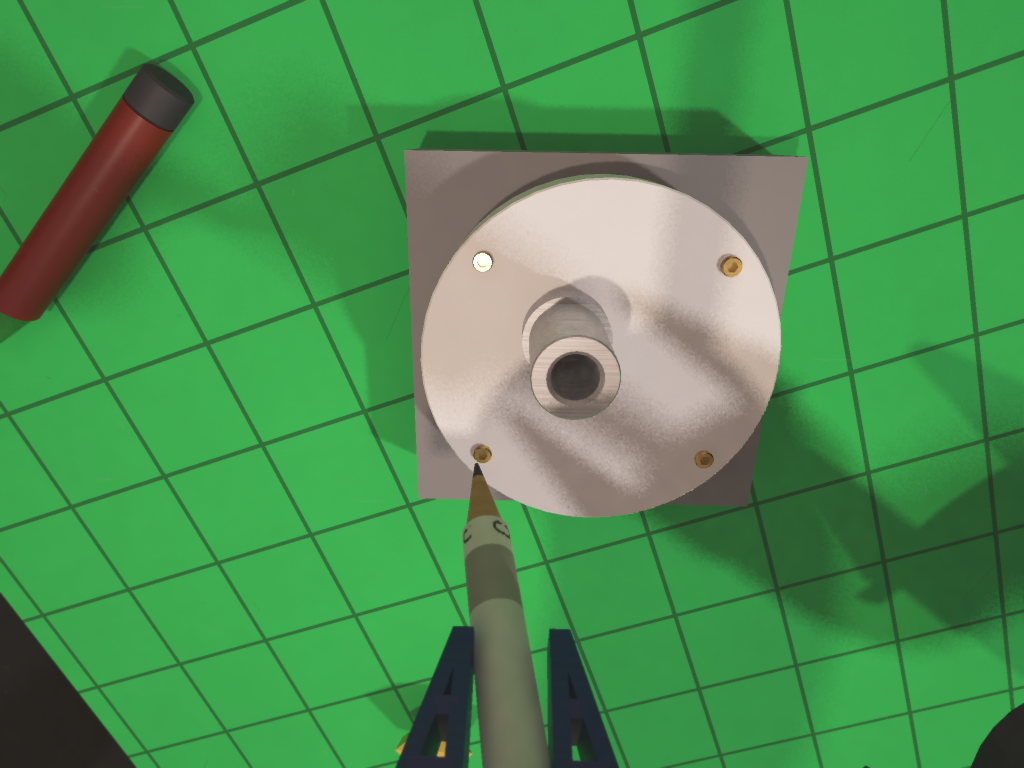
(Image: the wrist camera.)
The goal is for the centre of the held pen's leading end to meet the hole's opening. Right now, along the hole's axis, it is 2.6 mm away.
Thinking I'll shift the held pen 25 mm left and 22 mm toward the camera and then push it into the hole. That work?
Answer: No. That move goes the wrong way. Swing the held pen's back end 8.3° left and 10.5° toward the camera, pivoting on its leading end. Shift the held pen 25 mm right and 22 mm toward the camera. Then push it straight in.

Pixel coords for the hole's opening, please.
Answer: (575, 379)

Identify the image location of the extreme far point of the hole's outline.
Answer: (575, 402)

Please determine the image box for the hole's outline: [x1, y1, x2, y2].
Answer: [550, 355, 600, 402]

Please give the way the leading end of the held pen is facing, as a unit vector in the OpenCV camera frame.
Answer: [-0.13, -0.52, 0.85]

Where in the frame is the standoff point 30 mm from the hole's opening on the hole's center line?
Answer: (587, 431)

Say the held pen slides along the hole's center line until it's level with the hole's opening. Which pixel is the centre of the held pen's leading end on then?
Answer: (477, 459)

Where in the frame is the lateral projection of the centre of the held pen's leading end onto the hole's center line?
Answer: (576, 382)

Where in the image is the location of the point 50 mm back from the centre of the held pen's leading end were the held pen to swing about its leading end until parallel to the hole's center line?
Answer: (458, 595)
